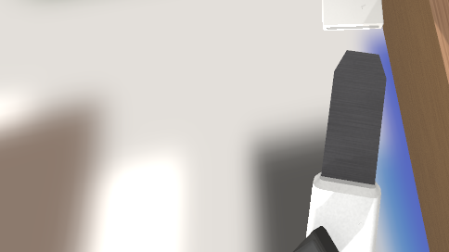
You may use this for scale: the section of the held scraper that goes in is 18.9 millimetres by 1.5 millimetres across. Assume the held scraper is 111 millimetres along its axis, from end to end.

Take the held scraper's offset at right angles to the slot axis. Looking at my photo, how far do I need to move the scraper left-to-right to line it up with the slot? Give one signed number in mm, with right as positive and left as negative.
-3.2 mm
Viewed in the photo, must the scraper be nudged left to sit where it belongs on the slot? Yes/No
Yes
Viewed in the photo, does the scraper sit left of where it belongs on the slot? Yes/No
No
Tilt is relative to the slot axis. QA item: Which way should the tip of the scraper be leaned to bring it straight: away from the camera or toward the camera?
The tip should be leaned 18° away from the camera.
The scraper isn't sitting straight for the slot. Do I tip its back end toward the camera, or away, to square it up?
Toward
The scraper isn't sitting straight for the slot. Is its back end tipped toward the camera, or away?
Away
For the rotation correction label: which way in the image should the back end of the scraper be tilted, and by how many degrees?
Right, 10°
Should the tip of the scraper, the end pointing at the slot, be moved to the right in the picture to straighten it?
No
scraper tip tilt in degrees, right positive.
10
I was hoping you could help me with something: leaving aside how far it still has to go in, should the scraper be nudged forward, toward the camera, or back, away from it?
back
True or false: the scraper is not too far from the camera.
True
